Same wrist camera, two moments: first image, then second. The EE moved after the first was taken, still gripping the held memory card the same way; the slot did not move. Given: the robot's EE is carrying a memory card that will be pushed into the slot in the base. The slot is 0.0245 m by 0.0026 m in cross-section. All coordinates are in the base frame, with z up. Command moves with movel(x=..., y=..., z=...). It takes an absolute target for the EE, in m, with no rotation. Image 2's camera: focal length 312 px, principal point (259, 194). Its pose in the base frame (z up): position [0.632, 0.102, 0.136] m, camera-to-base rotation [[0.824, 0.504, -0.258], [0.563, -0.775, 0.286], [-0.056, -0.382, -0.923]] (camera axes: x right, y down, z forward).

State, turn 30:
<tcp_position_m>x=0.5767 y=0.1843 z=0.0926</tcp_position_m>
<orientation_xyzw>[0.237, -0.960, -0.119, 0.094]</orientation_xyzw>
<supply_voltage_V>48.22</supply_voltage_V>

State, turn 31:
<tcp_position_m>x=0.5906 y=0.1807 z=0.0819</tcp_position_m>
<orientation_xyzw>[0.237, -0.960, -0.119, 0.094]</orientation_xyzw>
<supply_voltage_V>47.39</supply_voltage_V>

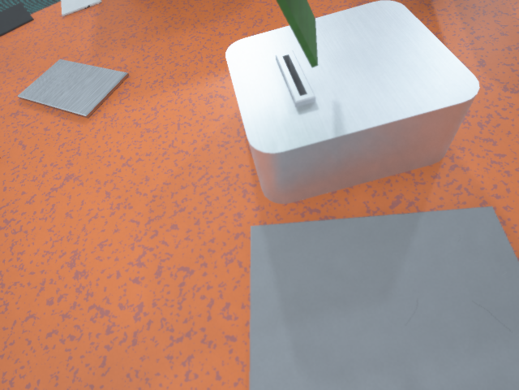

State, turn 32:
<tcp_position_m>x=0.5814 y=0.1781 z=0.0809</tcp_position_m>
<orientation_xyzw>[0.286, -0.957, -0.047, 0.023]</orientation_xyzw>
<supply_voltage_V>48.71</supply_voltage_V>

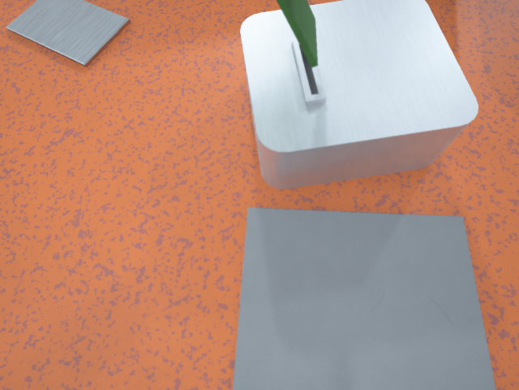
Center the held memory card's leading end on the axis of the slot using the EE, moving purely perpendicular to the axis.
movel(x=0.5807, y=0.1775, z=0.0809)
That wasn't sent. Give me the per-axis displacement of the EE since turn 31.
x=-0.0092 y=-0.0026 z=-0.0010
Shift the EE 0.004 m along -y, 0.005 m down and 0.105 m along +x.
movel(x=0.6864, y=0.1741, z=0.0759)
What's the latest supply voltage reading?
48.71 V
